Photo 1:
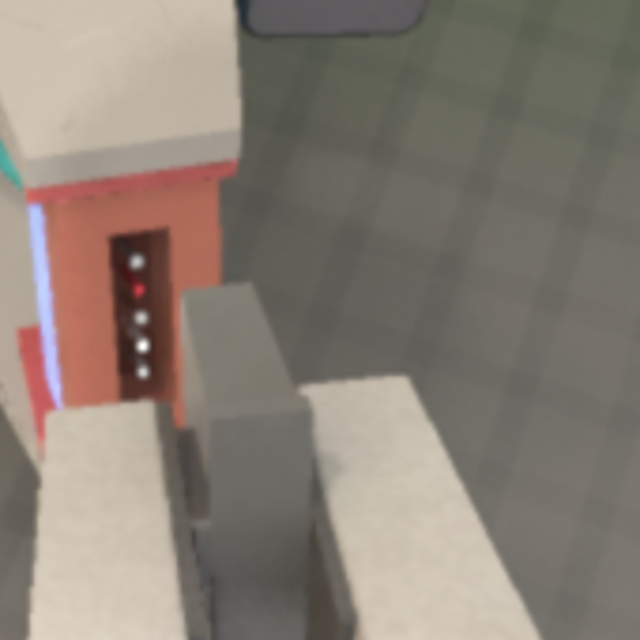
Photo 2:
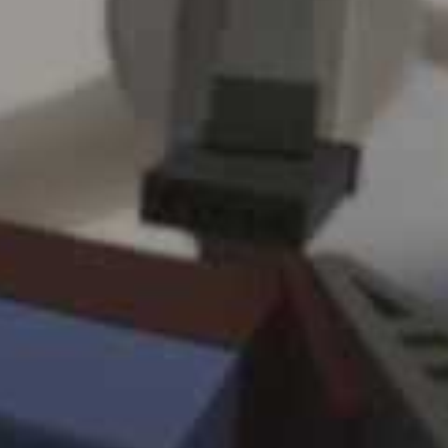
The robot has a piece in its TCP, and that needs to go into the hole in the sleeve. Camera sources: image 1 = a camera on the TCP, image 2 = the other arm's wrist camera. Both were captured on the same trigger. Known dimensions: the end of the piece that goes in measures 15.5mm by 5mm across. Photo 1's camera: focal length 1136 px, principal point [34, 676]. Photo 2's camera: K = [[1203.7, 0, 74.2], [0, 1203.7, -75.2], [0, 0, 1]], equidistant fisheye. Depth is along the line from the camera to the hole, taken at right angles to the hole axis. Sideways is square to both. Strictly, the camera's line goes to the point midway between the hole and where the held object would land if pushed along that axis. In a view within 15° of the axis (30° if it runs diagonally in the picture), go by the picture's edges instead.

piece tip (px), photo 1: [216, 389]
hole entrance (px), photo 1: [144, 323]
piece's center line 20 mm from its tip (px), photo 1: [250, 518]
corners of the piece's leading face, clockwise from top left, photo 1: [179, 288], [251, 281], [250, 481], [186, 486]
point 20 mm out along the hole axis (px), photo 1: [197, 401]
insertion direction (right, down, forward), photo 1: [-0.12, -0.55, 0.83]
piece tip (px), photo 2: [220, 212]
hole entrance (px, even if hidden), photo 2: [124, 328]
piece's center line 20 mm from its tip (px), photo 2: [273, 166]
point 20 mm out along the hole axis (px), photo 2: [210, 226]
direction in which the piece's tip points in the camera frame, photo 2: [-0.39, 0.02, -0.92]
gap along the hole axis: 20.3 mm
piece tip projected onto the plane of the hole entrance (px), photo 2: [134, 314]
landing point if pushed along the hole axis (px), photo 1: [159, 312]
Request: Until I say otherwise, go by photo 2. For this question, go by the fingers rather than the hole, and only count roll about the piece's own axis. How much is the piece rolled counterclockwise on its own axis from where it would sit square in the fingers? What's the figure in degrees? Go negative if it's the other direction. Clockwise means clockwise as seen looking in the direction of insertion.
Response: 0
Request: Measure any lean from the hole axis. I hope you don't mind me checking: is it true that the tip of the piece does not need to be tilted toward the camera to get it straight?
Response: Yes
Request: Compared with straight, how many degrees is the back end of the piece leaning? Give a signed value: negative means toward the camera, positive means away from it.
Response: +8°
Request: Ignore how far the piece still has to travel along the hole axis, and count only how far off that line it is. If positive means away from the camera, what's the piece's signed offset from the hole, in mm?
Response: -1.6 mm
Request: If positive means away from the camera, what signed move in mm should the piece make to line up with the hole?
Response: +1.6 mm
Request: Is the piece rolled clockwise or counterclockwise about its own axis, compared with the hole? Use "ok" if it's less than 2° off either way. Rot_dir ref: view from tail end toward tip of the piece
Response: ok
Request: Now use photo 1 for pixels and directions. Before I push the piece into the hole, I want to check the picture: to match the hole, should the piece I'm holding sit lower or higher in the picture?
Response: lower
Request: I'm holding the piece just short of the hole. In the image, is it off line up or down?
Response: up
